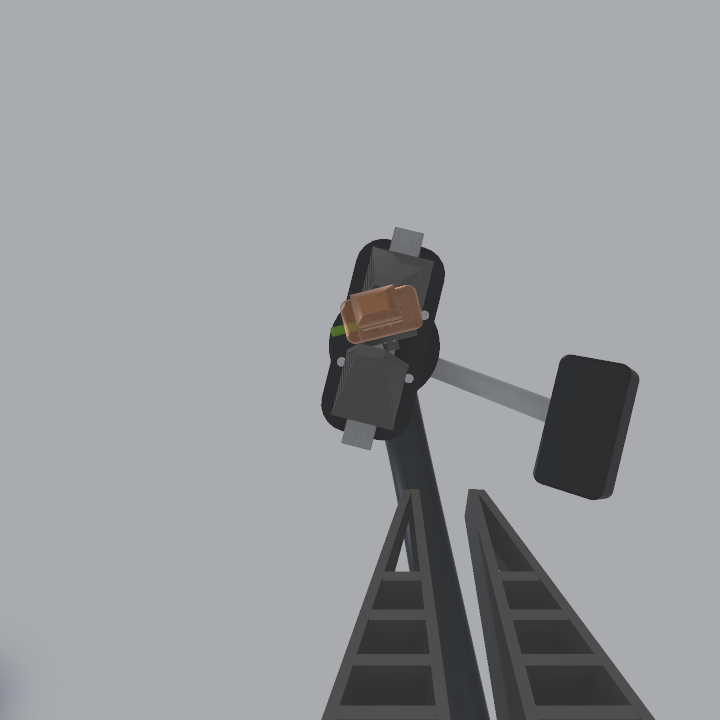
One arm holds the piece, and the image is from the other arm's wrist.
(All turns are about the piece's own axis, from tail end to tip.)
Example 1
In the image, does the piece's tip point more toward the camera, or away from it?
Toward
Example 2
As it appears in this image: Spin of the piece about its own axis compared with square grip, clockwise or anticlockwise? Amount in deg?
Anticlockwise, 27°
